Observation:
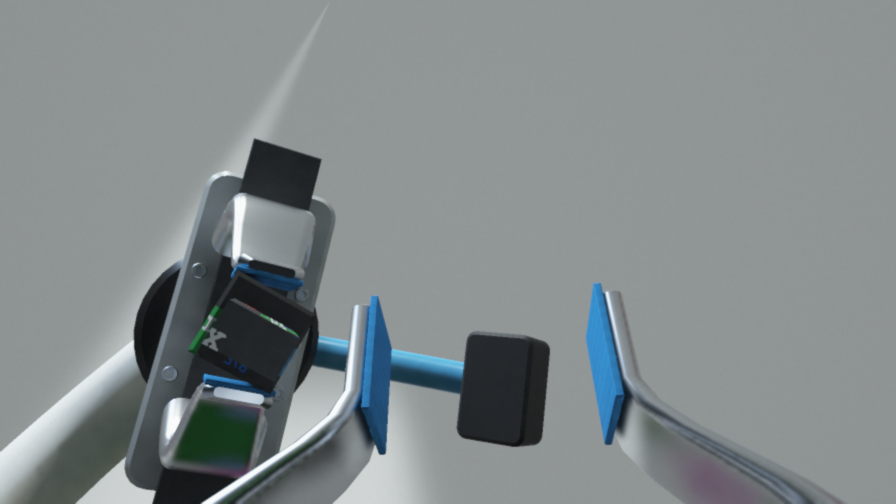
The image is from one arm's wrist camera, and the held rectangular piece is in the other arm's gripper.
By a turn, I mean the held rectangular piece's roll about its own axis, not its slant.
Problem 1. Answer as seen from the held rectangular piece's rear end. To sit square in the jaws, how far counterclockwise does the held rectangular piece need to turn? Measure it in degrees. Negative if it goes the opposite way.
-17
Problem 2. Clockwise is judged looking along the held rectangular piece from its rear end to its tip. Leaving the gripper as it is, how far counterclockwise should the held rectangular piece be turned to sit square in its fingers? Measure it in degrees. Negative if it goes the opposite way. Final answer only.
-17
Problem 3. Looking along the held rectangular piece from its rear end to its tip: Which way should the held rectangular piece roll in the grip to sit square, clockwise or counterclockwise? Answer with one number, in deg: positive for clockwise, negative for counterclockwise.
17
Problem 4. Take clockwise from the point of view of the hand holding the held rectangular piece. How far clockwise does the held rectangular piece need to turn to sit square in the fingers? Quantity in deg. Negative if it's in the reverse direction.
17
